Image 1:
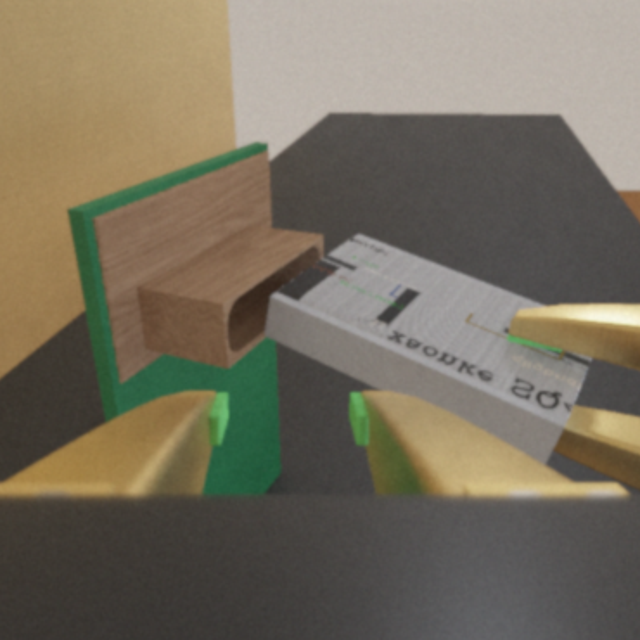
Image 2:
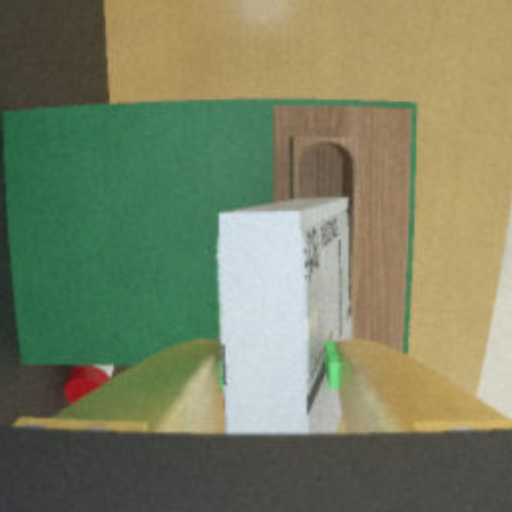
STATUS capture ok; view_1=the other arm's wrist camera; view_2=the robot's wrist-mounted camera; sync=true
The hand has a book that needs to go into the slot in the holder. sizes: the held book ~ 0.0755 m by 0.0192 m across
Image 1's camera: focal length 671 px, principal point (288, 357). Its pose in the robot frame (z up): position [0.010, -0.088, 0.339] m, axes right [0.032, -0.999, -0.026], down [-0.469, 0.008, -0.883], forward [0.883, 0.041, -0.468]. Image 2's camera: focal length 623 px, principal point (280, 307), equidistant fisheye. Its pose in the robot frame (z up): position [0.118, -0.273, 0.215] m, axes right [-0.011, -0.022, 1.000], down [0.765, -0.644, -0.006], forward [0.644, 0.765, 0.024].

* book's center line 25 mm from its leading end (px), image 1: (370, 303)

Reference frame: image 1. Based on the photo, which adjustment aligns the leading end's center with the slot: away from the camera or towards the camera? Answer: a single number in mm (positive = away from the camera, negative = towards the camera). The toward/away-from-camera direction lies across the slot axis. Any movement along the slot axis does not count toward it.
-18
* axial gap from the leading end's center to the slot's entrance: 6 mm

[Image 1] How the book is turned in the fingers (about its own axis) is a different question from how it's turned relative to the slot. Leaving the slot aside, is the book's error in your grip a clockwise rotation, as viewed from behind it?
No

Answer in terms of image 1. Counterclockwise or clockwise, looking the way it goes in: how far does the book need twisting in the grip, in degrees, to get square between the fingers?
clockwise, 2 degrees

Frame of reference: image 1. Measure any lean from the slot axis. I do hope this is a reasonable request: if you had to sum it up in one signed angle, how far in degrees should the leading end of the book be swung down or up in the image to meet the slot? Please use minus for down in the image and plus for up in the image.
-13°

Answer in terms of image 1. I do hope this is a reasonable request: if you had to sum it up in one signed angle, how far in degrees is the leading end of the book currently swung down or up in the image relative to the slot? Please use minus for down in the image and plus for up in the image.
+13°
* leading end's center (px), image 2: (326, 296)
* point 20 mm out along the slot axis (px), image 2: (330, 251)

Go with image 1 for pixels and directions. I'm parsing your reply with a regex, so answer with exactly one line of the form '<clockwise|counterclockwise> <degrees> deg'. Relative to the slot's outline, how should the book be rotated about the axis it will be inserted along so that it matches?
clockwise 2 deg
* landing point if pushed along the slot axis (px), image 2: (324, 293)

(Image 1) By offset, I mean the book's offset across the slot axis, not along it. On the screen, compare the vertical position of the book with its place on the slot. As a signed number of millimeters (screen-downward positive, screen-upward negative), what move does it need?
+8 mm
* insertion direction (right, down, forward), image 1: [-0.89, -0.19, 0.41]
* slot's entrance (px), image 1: (280, 295)

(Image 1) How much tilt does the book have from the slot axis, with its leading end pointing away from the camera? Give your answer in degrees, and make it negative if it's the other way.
-3
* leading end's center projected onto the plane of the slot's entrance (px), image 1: (303, 278)

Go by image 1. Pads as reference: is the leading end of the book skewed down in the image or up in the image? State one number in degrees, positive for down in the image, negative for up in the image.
-11
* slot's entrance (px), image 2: (325, 242)
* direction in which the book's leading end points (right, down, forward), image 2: [0.20, -0.20, 0.96]
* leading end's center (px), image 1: (316, 280)
